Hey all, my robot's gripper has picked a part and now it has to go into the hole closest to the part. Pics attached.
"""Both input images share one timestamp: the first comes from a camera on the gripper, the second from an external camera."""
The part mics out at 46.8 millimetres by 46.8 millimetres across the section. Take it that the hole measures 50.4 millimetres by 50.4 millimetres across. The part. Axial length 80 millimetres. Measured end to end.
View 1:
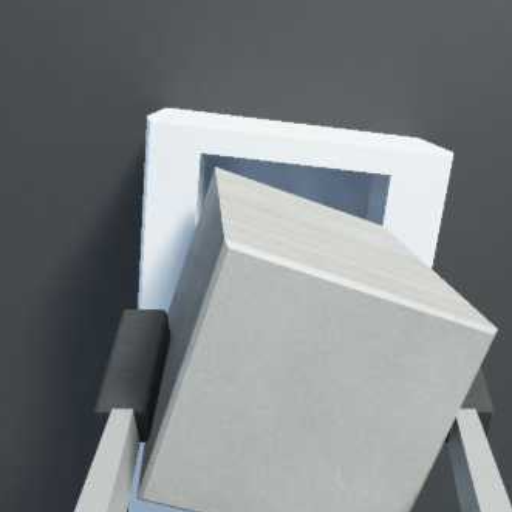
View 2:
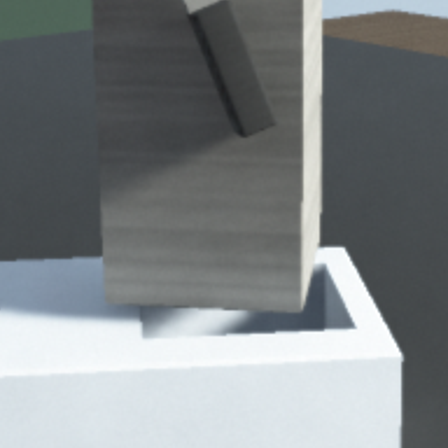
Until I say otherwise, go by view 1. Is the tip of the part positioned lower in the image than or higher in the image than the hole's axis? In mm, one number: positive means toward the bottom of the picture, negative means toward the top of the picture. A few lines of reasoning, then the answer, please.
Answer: Tip at (271, 280), hole at (285, 257)
Gap along the axis ≈ 5.8 mm
Pushed straight in, it lands at (270, 274)
Its miss has a component of 16.7 px toward the bottom of the picture
Scale that way ≈ 3.54 px/mm
Offset = 16.7 / 3.54 = 4.7 mm
=> 4.7

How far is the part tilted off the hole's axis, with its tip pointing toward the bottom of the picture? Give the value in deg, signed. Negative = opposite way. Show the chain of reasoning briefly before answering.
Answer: Tip at (271, 280)
50 mm back along its center line: (293, 349)
If it were straight, that would be at (277, 347)
The difference has a component of 2.5 px toward the bottom of the picture
At about 4.59 px/mm, that's 2.5 / 4.59 = 0.5 mm
Its rear end leans asin(0.5 / 50) = 1° that way, so its tip points toward the top of the picture
=> -1

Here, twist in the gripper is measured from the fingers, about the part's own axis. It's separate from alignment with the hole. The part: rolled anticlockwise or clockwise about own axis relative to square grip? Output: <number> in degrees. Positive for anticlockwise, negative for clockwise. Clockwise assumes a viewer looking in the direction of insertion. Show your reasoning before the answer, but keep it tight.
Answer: Across its tip, its midline runs from (190, 254) to (348, 304)
Square in the fingers, that would run from (186, 283) to (354, 277)
So it's rolled about 20° clockwise
=> -20

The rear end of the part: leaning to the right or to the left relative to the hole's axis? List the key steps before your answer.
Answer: Tip at (271, 280)
50 mm back along its center line: (293, 349)
If it were straight, that would be at (277, 347)
The difference has a component of 16.7 px to the right
At about 4.93 px/mm, that's 16.7 / 4.93 = 3.4 mm
Its rear end leans asin(3.4 / 50) = 4° that way, so its tip points to the left
=> Right

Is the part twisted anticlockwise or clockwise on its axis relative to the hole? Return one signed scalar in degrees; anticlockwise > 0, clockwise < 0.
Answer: -13

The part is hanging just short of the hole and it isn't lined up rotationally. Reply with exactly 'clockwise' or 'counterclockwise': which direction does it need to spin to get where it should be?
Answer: counterclockwise
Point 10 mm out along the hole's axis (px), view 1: (287, 266)
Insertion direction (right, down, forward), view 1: [-0.05, -0.35, 0.94]
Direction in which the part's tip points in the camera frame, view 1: [-0.12, -0.35, 0.93]
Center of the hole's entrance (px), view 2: (240, 298)
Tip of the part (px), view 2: (218, 272)
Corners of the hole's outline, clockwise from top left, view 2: (136, 270), (325, 262), (357, 329), (141, 339)
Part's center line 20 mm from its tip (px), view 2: (217, 196)
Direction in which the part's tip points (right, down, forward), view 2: [0.00, 0.94, 0.34]
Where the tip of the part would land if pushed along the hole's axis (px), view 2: (218, 294)

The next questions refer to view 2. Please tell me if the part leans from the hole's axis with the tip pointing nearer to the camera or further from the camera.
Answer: Further

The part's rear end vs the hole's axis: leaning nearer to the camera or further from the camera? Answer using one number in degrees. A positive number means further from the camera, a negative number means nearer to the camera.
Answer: -4
